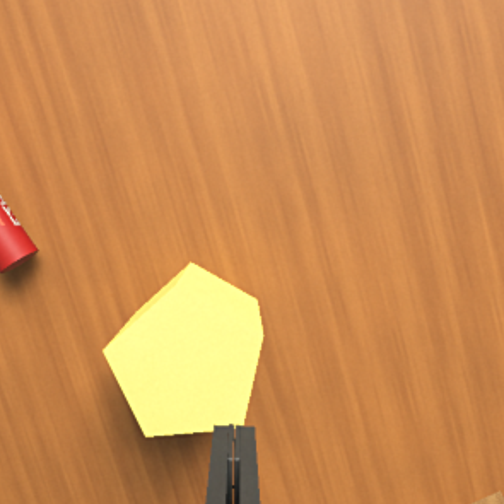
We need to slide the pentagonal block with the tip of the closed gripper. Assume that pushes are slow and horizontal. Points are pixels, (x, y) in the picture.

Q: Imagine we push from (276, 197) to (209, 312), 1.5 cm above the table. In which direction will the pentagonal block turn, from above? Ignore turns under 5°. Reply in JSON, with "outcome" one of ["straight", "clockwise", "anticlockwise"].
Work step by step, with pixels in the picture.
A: In the picture, it goes mostly down.
The center of mass is at (193, 343). Projected to the push's height, it's at (195, 337).
The push's line passes through the center of mass.
Pushing down, through the center of mass, slides it with almost no turn.
Answer: {"outcome": "straight"}
